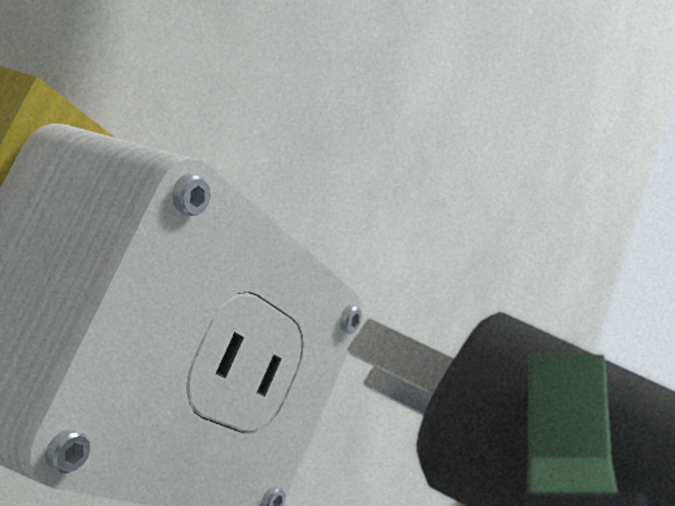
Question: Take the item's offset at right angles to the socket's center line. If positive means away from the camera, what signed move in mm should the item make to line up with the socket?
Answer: +7 mm
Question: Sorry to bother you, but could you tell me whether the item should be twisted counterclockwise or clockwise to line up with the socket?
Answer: Counterclockwise
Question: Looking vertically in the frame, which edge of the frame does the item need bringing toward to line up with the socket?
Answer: The bottom edge
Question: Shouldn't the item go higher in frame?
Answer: No
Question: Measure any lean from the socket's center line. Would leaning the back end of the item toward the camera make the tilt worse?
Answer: No
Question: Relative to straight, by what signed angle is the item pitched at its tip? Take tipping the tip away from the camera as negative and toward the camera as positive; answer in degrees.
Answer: +7.3°
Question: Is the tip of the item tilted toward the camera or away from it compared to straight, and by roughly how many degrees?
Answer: Toward the camera, 7.3°
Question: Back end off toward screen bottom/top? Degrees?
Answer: Toward screen bottom, 7.0°
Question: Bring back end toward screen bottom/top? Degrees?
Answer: Toward screen top, 7.0°
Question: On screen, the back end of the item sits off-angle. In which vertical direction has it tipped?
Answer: Down
